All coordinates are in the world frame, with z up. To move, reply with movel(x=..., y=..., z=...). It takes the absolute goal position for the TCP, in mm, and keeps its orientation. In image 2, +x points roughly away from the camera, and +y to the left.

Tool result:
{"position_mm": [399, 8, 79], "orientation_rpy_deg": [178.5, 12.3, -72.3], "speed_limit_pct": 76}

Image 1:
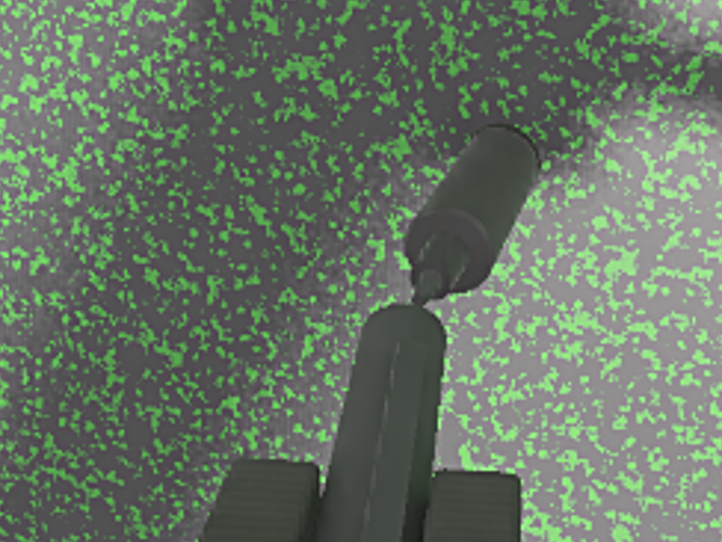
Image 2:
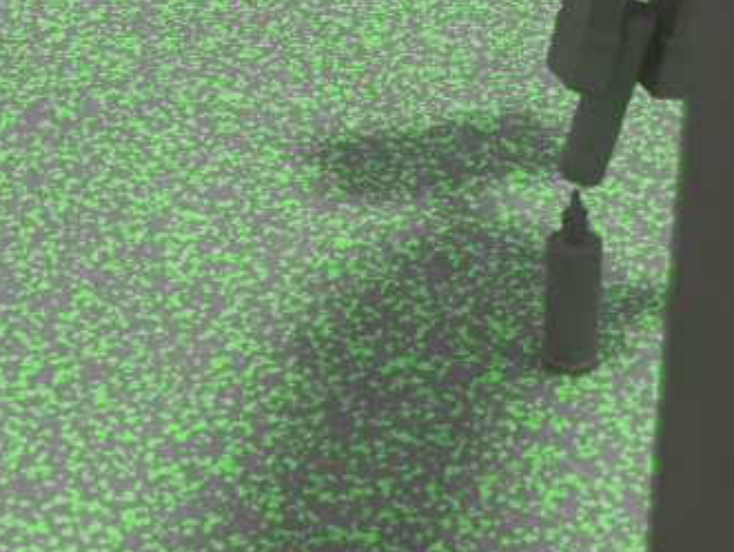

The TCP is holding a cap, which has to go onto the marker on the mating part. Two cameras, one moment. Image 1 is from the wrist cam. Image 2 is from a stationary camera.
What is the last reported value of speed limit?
76%
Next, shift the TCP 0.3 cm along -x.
movel(x=396, y=8, z=79)
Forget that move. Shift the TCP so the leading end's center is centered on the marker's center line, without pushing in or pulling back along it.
movel(x=401, y=9, z=79)
